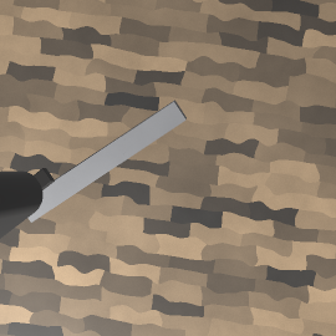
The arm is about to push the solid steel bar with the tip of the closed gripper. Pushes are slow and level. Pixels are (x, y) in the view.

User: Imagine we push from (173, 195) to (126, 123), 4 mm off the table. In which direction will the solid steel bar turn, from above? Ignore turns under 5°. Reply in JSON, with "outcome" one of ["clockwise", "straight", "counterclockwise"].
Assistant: {"outcome": "counterclockwise"}
